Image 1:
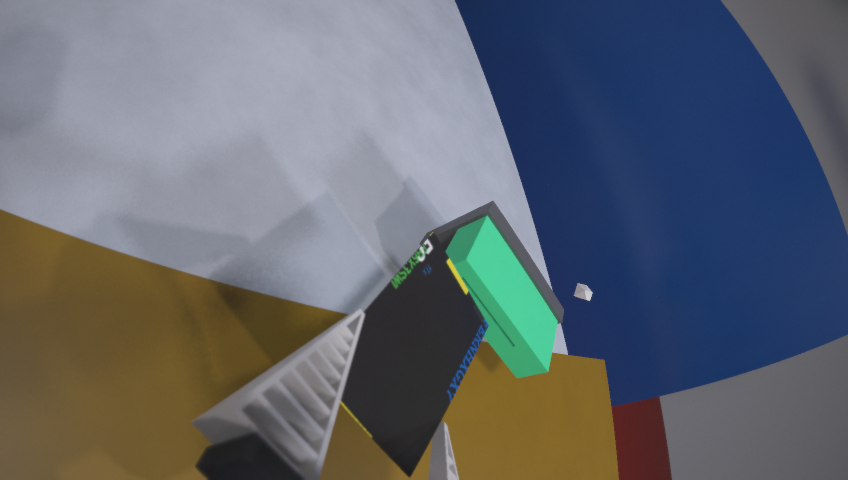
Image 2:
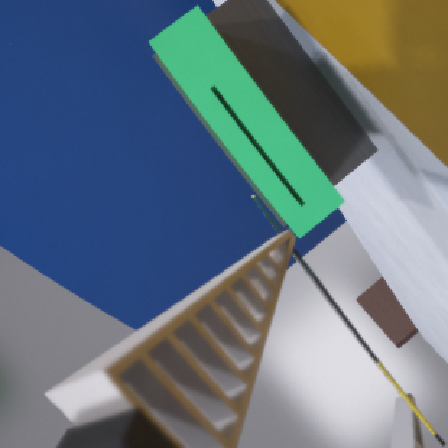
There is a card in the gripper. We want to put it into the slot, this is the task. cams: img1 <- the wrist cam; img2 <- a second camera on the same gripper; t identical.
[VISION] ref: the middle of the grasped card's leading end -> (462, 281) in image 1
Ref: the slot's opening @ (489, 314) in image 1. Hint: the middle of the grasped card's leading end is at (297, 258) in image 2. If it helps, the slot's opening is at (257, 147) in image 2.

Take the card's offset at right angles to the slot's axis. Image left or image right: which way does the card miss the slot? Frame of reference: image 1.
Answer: Image left
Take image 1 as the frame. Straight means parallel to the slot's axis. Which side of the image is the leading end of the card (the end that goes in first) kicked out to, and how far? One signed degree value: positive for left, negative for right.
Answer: -4.2°
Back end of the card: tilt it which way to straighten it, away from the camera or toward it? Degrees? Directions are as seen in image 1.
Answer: Away from the camera, 2.8°
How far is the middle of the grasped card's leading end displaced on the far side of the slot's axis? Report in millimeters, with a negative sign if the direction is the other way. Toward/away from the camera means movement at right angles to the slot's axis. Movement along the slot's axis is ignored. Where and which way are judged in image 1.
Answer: -34.2
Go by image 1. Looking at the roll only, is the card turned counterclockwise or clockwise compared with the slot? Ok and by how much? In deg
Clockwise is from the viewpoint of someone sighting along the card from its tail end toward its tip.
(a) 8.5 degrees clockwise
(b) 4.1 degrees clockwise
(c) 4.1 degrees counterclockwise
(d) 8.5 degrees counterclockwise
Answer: b
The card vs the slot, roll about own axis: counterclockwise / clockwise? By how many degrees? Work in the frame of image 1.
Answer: clockwise, 4.1 degrees
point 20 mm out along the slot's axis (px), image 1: (479, 340)
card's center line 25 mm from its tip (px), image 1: (441, 315)
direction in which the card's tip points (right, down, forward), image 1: [0.42, -0.49, 0.77]
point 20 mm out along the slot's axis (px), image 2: (262, 149)
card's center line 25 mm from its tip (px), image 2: (314, 281)
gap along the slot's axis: 19.8 mm
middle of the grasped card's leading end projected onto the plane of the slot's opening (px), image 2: (289, 247)
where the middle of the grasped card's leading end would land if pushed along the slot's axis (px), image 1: (473, 256)
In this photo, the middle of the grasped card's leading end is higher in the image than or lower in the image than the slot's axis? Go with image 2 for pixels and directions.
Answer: lower
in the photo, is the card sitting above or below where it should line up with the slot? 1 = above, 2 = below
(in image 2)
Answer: 2
